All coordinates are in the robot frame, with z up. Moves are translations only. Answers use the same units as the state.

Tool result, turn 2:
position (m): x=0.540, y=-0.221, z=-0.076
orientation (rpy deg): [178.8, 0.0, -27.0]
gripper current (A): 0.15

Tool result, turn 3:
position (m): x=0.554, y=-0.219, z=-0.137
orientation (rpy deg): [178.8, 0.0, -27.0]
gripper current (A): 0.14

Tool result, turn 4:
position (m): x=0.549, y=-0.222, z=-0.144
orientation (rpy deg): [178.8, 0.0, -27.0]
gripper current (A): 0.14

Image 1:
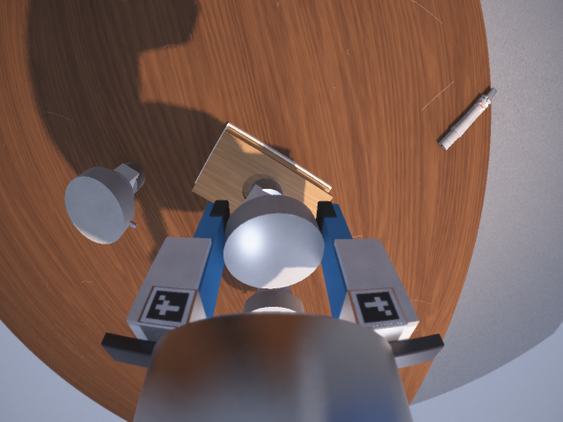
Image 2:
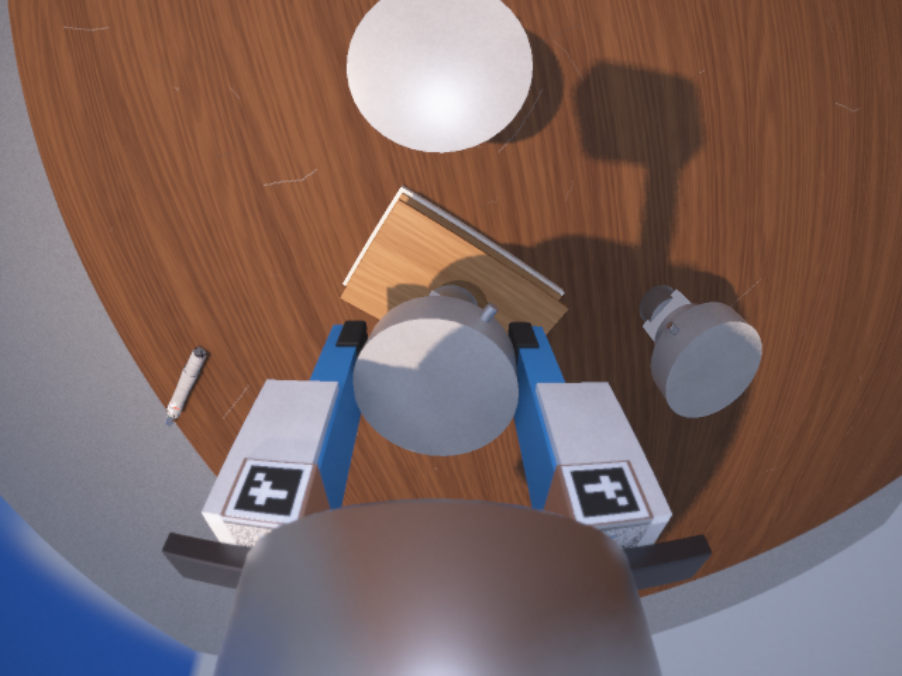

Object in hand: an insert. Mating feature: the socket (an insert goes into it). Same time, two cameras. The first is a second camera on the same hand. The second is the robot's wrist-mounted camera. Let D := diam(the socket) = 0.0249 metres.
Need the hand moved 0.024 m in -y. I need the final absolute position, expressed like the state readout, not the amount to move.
x=0.549, y=-0.246, z=-0.144
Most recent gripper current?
0.14 A
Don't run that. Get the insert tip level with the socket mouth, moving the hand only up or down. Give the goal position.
x=0.549, y=-0.222, z=-0.147
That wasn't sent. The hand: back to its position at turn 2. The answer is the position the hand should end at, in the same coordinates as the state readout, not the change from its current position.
x=0.540, y=-0.221, z=-0.076
